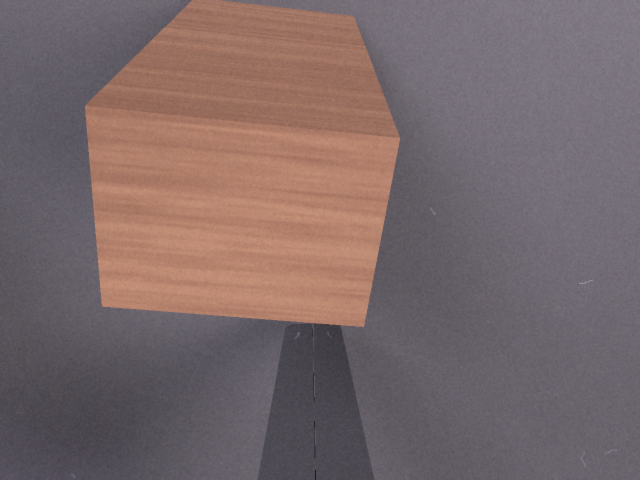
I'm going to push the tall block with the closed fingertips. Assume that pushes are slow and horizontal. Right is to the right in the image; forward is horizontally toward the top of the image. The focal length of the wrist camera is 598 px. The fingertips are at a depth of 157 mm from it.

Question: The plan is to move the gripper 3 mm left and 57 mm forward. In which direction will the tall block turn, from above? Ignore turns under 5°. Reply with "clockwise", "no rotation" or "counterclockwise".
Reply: counterclockwise
